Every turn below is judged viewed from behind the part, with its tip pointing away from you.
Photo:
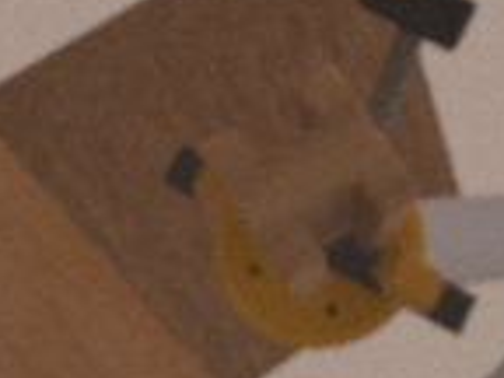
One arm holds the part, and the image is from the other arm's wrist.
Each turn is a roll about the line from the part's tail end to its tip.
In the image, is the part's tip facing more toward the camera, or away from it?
Toward
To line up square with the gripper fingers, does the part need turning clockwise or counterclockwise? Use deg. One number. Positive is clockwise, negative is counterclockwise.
28
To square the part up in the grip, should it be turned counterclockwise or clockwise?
Clockwise
